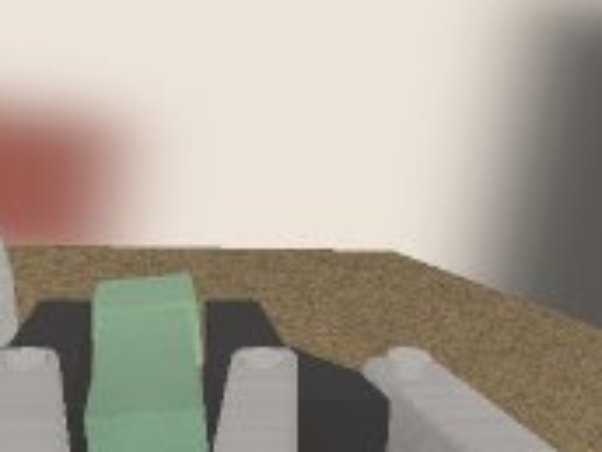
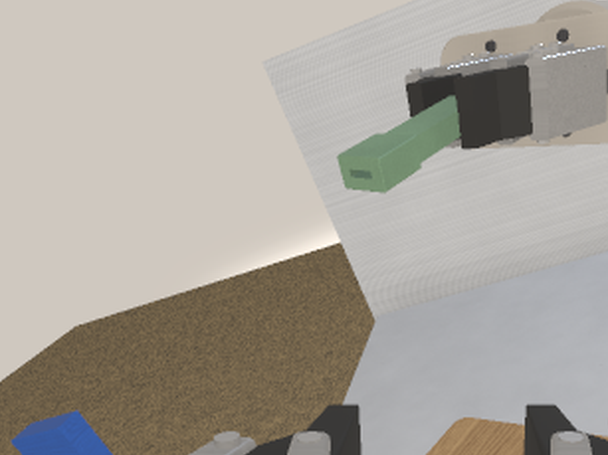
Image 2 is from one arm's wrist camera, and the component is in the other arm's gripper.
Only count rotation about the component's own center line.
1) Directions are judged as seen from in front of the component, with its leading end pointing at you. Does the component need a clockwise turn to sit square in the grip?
no
